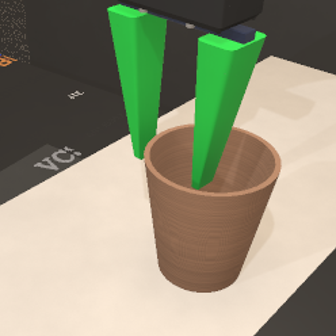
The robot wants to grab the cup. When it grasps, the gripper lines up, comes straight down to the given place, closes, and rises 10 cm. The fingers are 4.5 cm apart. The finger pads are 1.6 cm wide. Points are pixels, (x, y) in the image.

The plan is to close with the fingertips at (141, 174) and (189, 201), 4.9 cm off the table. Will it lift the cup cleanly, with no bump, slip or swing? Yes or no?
Yes
